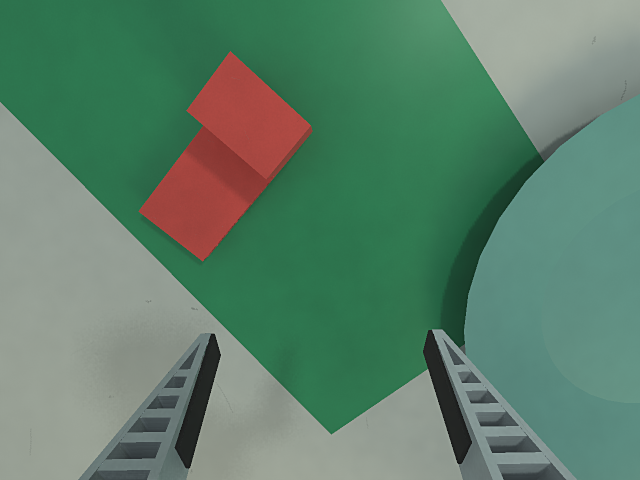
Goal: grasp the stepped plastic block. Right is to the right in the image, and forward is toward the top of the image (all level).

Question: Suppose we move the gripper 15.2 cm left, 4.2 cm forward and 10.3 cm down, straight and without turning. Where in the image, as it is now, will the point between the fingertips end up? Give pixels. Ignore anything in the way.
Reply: (37, 169)

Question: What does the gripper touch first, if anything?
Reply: Nothing

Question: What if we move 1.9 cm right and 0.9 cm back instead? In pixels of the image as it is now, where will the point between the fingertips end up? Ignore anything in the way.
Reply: (389, 369)

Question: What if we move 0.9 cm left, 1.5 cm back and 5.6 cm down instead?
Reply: (299, 304)

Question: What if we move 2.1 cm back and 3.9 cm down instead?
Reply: (320, 337)

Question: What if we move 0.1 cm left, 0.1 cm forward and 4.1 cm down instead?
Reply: (317, 282)
